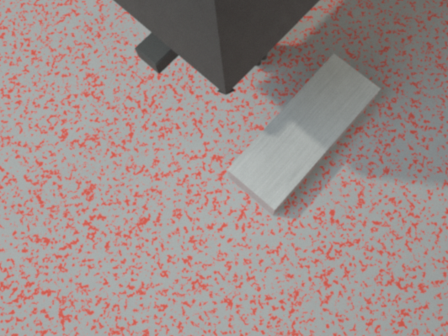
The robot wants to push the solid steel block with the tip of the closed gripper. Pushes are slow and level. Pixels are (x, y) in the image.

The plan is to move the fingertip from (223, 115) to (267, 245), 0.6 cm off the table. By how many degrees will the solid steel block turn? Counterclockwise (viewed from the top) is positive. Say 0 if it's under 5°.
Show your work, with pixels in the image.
In the image, it goes mostly down.
The center of mass is at (303, 133).
The push's line passes left of the center of mass.
Pushing down, left of the center of mass, turns it counterclockwise.
Answer: 31
